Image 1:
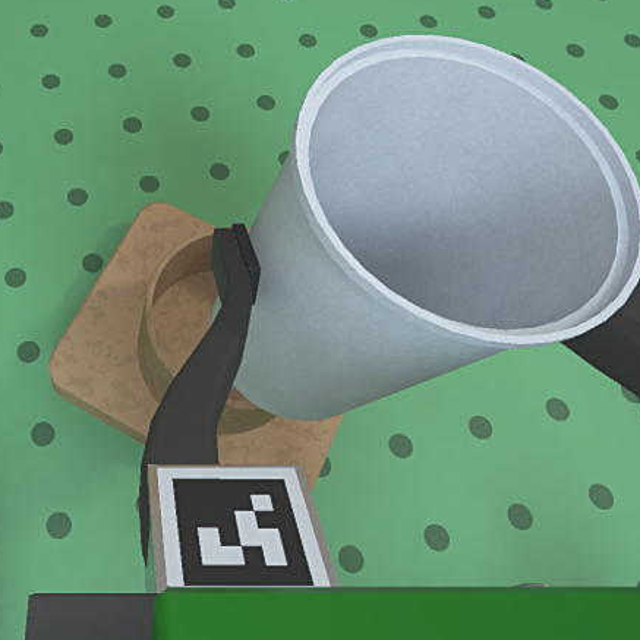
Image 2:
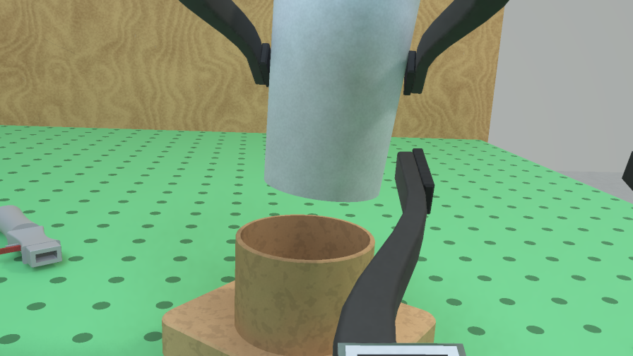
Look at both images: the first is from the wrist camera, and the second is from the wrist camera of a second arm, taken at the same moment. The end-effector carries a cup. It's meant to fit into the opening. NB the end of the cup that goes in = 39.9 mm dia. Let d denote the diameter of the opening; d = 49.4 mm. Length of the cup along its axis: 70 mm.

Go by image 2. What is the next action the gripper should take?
Tilt the cup's upper end 4 degrees left, pivoting on its leading end. Move the cup 5.0 mm left and 15.1 mm away from the camera. Then slide it straight in.
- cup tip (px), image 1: (295, 334)
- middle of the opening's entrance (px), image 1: (241, 311)
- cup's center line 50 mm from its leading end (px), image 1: (401, 236)
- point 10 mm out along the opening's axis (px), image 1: (249, 298)
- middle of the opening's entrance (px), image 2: (305, 235)
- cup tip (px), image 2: (321, 184)
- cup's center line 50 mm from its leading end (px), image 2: (341, 35)
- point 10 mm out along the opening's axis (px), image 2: (306, 210)
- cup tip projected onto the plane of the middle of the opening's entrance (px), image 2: (318, 250)
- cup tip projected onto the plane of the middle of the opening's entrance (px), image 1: (270, 363)
